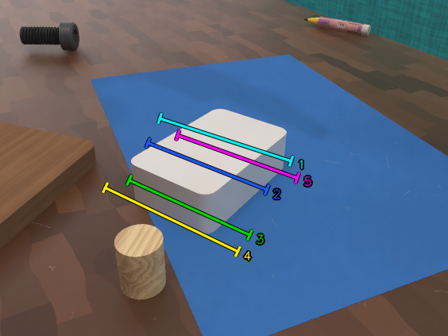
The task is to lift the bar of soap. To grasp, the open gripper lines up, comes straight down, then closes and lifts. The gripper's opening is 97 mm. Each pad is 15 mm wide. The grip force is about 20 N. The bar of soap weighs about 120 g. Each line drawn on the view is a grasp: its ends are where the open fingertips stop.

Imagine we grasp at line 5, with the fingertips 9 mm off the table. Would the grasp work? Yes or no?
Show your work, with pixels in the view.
Open fingertips: [177, 135] and [297, 178]
Way in: clear.
The fingers overlap it by 18 mm from their tips.
Width at the pads: 59 mm
Once gripped, the pads press on it head-on.
Weight: about 120 g
Center of mass: [213, 163], 22 mm horizontally from the middle of where it's gripped
The pads can hold that.
Answer: Yes
